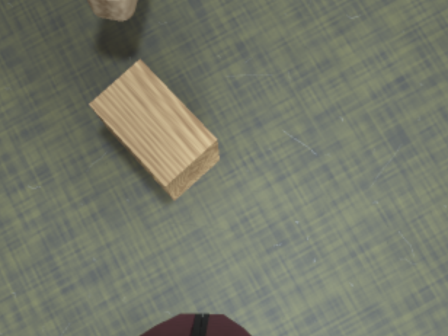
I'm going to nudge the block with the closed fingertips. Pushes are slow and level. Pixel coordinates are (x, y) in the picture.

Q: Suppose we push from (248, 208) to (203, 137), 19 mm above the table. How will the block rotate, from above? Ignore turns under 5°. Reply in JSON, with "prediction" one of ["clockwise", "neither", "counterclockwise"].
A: {"prediction": "counterclockwise"}

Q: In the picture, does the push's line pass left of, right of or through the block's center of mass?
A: Right of it

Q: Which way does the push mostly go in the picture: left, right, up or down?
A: up
